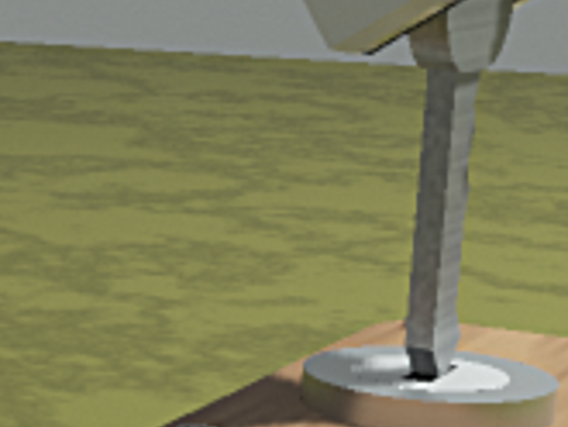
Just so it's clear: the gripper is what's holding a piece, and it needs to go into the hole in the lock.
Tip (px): [430, 371]
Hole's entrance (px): [429, 373]
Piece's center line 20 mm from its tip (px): [449, 157]
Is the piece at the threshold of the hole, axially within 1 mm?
Yes
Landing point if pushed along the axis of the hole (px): [430, 373]
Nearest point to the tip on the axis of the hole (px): [429, 371]
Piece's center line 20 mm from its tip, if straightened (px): [448, 157]
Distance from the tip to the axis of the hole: 0.1 mm
